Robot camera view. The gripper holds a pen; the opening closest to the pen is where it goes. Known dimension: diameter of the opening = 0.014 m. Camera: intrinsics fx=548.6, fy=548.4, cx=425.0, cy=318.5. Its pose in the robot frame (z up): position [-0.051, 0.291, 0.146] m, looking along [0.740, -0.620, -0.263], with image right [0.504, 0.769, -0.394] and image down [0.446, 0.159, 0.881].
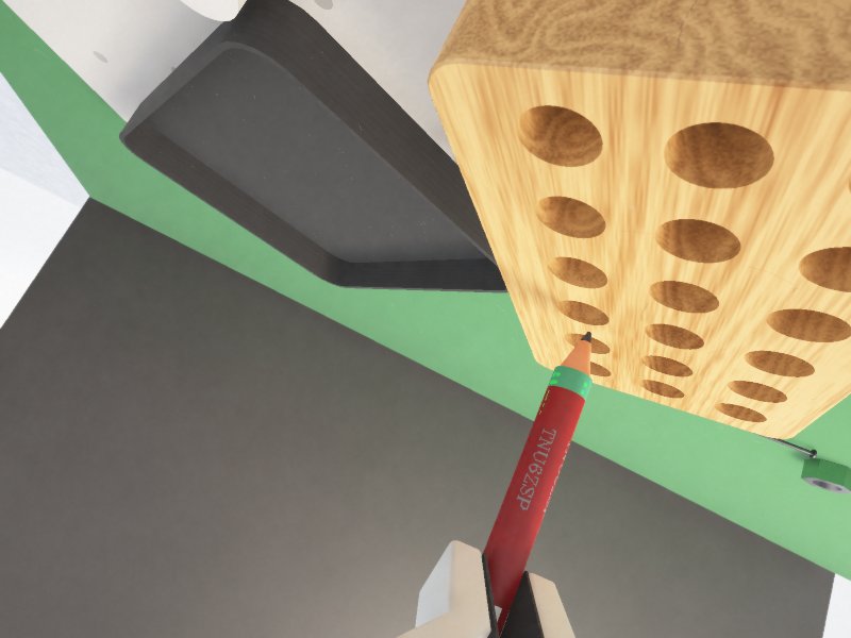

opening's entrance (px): [582, 313]
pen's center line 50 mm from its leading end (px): [521, 512]
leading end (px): [589, 332]
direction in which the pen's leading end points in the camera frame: [0.41, -0.86, 0.30]

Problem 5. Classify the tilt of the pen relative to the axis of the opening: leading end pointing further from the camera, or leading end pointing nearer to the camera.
further

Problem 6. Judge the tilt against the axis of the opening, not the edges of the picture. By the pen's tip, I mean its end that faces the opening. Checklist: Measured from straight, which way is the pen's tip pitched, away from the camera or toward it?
The tip is pitched 3° away from the camera.

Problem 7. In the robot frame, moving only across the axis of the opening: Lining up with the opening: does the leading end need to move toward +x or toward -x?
-x
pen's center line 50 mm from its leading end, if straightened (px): [524, 513]

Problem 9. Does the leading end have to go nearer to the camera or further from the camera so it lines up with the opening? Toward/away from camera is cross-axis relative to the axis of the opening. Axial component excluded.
nearer

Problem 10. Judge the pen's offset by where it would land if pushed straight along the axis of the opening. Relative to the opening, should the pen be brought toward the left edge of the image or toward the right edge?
It should be brought toward the left edge.

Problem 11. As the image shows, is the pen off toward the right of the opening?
Yes
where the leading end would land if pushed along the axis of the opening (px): [593, 321]

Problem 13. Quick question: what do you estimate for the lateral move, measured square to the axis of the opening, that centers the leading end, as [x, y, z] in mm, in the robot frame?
[-4.3, -1.7, 0.0]

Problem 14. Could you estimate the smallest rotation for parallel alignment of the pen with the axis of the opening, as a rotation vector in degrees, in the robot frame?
[0, 3, 0]
